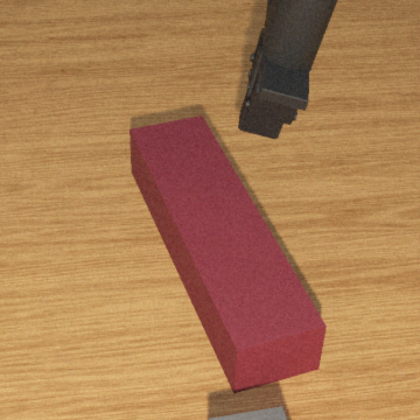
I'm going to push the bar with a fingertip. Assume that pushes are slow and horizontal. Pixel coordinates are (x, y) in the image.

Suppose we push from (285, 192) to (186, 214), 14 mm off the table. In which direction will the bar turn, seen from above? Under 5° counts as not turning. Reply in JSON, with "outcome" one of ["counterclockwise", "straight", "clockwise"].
{"outcome": "counterclockwise"}
